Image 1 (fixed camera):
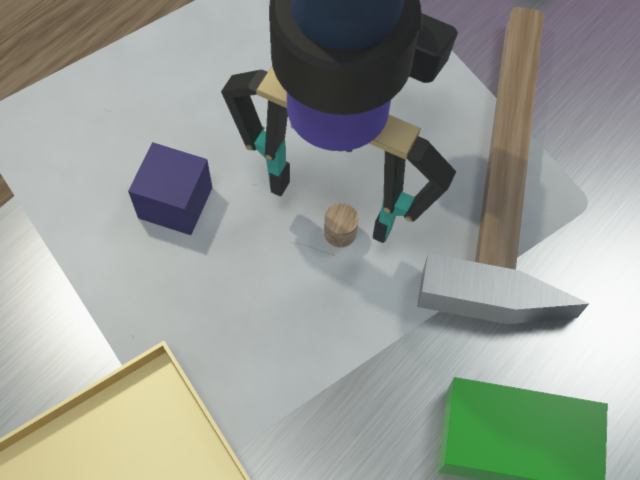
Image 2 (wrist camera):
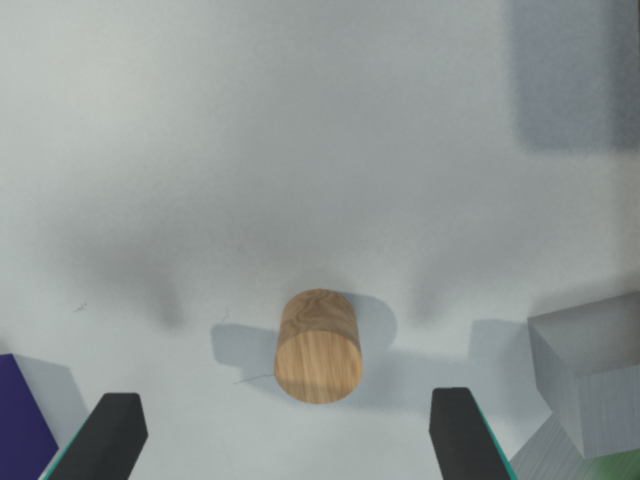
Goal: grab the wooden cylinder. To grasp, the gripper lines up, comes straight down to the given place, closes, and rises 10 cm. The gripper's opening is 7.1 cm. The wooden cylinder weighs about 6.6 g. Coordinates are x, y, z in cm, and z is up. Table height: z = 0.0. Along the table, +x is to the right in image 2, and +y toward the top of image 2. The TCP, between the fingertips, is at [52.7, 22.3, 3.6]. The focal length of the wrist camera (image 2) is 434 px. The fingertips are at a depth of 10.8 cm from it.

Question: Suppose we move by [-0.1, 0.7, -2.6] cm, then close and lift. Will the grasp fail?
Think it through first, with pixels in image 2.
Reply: Open fingertips: [170, 331] and [406, 327]
Their height above the table: 1.0 cm
Way in: clear.
The fingers overlap it by 1.4 cm from their tips.
Width at the pads: 2.4 cm
Once gripped, the pads press on it head-on.
Weight: about 6.6 g
Center of mass: [318, 343], 0.4 cm horizontally from the middle of where it's gripped
The pads can hold that.
Answer: No

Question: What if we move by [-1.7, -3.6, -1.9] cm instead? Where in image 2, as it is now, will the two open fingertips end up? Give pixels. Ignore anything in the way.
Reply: [131, 458] and [351, 454]
